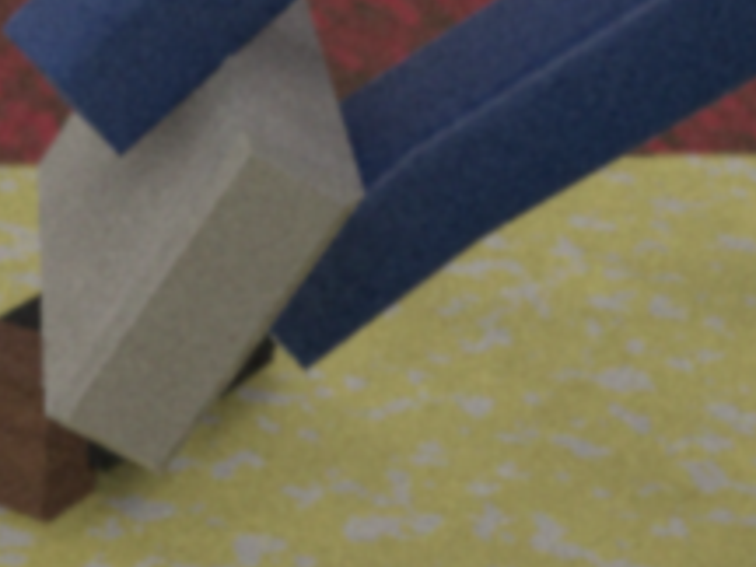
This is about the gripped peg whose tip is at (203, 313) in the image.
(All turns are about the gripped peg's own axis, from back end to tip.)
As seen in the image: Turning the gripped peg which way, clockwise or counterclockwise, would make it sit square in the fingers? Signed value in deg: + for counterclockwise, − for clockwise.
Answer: -21
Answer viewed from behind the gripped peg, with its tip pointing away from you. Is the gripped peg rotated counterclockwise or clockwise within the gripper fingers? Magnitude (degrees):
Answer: Clockwise, 21 deg
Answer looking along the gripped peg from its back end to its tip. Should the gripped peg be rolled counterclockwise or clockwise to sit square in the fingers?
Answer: Counterclockwise
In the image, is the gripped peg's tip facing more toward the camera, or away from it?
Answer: Toward
